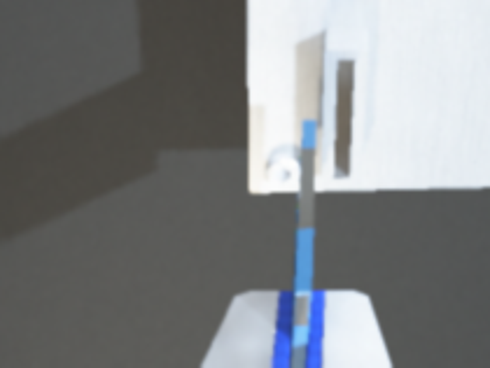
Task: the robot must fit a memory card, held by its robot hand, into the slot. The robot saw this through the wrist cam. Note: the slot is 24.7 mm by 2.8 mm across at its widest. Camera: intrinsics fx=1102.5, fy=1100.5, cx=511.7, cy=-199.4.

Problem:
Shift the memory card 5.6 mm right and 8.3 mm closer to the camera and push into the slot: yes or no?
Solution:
No. Twist the memory card 2° counterclockwise, as seen from its rear end. Then make that move, and slide it straight in.
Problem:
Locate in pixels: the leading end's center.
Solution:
[305, 177]
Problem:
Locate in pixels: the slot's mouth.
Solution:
[343, 121]
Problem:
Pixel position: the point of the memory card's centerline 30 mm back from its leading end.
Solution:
[299, 344]
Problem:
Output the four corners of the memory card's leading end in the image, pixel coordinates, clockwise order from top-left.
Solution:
[302, 119], [316, 119], [308, 232], [295, 232]
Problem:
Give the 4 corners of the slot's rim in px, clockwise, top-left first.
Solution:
[336, 59], [355, 59], [350, 178], [332, 178]
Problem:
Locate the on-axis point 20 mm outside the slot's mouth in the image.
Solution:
[341, 219]
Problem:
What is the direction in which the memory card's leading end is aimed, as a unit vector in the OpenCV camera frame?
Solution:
[-0.14, -0.45, 0.88]
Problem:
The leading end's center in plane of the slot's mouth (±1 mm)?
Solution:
no
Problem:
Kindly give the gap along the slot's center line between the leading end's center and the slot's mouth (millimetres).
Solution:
3.6 mm
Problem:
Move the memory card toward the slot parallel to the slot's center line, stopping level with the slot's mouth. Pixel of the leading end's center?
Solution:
[306, 160]
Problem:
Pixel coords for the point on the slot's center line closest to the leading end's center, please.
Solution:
[343, 137]
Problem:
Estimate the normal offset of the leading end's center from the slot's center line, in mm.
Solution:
10.0 mm
